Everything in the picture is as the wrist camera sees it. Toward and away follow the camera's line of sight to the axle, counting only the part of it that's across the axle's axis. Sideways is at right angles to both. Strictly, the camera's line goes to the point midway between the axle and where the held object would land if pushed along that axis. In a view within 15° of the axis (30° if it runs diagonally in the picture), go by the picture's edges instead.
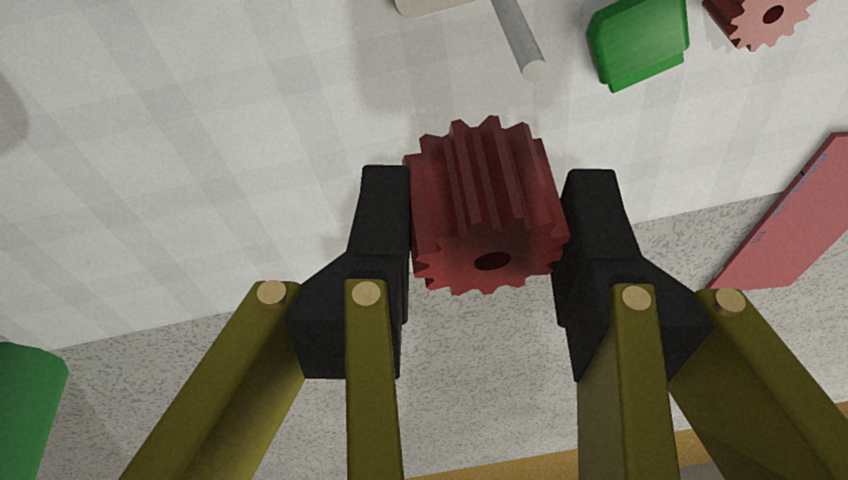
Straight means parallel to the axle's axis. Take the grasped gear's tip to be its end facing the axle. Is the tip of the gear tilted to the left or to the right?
The tip is tilted to the right.
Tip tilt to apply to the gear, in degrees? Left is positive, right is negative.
+4.3°
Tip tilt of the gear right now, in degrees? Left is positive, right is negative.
-4.3°
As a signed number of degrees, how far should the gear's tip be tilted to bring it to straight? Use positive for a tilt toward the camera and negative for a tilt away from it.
-6.5°
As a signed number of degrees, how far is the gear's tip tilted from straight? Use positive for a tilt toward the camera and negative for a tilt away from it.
+6.5°
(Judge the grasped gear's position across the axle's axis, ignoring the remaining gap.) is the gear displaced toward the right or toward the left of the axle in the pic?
toward the left
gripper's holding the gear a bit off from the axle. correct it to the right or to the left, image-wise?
to the right
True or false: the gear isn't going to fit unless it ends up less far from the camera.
False
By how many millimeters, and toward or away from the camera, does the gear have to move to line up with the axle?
14.3 mm away from the camera.
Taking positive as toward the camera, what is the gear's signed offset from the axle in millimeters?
+14.3 mm
